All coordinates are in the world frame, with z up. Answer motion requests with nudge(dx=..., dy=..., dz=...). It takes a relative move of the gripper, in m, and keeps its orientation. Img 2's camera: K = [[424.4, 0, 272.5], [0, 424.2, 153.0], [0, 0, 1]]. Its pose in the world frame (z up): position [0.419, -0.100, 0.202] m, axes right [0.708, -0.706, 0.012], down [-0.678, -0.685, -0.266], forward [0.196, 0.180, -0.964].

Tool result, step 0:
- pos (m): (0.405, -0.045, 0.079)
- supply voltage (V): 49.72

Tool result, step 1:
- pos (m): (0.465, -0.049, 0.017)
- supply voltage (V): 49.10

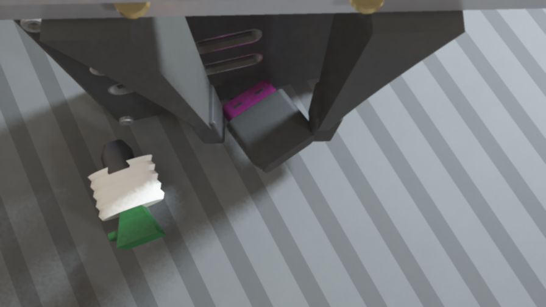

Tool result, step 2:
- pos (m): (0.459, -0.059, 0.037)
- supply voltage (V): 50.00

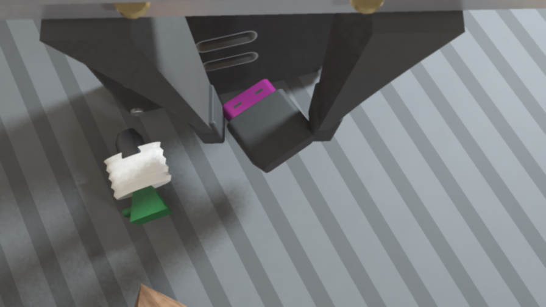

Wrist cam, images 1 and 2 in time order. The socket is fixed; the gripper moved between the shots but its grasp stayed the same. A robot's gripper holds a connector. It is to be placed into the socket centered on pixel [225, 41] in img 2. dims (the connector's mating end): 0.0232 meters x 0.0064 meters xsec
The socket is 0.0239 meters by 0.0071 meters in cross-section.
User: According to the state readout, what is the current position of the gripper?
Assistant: (0.459, -0.059, 0.037)
